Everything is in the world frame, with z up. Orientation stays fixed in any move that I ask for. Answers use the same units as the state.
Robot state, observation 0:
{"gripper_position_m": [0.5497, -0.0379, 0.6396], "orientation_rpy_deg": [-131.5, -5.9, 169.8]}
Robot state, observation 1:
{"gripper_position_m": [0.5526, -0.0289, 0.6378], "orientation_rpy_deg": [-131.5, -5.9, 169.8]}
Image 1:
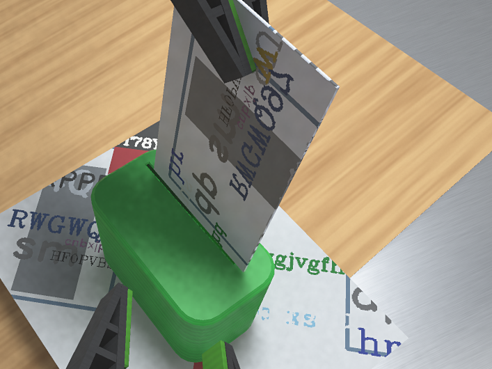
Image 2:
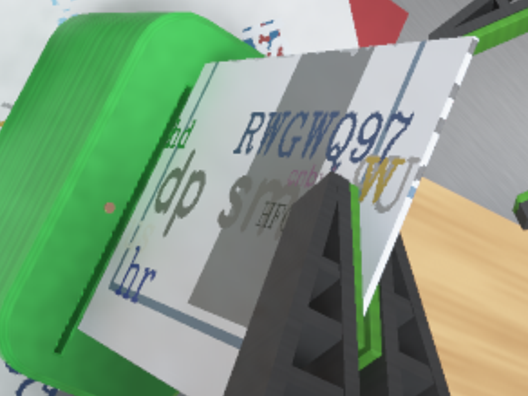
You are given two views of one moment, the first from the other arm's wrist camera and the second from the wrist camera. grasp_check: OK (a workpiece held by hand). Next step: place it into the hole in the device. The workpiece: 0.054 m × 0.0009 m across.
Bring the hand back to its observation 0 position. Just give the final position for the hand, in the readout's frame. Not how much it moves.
[0.5497, -0.0379, 0.6396]
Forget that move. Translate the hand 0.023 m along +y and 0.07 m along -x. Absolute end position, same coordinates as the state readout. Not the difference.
[0.4826, -0.0059, 0.6378]
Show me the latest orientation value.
[-131.5, -5.9, 169.8]
